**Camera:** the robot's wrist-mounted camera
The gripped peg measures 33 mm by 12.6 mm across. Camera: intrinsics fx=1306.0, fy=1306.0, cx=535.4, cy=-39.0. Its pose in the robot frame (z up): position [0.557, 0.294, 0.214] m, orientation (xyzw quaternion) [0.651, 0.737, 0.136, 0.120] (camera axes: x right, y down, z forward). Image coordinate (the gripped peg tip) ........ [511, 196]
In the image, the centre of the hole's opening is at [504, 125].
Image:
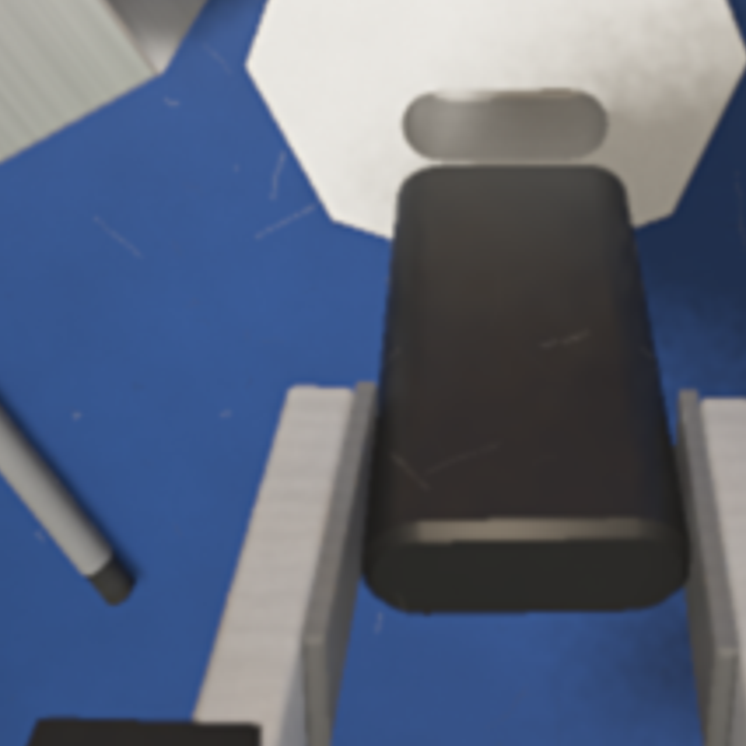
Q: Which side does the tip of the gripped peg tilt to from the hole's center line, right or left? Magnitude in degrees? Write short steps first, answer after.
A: Tip at [511, 196]
50 mm back along its center line: [523, 467]
If it were straight, that would be at [504, 443]
The difference has a component of 20.4 px right
At about 9.33 px/mm, that's 20.4 / 9.33 = 2.2 mm
Its rear end leans asin(2.2 / 50) = 3° that way, so its tip points left
So: 3° left

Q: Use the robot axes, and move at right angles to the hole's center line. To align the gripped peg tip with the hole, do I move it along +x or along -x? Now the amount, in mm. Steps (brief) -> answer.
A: Move right ≈ -1.5 mm, along [-0.08, 1.00, 0.00]
Move farther from the camera ≈ 2.1 mm, along [1.00, 0.08, 0.00]
x: -1.5 × -0.08 + 2.1 × 1.0 = 2.2 mm
So: 2.2 mm +x

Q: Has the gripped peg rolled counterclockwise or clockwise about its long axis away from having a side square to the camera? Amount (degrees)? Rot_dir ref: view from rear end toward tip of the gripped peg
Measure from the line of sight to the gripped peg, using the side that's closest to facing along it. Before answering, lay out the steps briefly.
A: Across its tip, its midline runs from [405, 197] to [617, 196]
Square to the camera, that would run from [405, 202] to [617, 191]
So it's rolled about 3° clockwise
So: 3° clockwise

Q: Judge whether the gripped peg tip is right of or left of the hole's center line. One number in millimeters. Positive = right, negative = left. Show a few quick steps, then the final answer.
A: Tip at [511, 196], hole at [504, 125]
Gap along the axis ≈ 25.3 mm
Pushed straight in, it lands at [514, 114]
Its miss has a component of 9.2 px right
Scale that way ≈ 6.22 px/mm
Offset = 9.2 / 6.22 = 1.5 mm
So: 1.5

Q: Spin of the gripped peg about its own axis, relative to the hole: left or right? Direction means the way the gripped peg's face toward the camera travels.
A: right

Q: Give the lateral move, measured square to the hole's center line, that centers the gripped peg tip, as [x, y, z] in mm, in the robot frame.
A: [2.2, -1.3, 0.0]

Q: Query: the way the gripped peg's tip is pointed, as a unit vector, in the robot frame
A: [-0.06, -0.05, -1.00]

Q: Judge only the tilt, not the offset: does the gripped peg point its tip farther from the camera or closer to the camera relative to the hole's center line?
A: closer

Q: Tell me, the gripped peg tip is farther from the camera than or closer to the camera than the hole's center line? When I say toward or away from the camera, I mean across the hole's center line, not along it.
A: closer

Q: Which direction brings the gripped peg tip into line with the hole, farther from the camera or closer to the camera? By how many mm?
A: 2.1 mm farther

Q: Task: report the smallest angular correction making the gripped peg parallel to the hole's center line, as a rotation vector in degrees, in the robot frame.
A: [3, -4, 0]
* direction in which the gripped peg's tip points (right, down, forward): [-0.04, -0.42, 0.91]
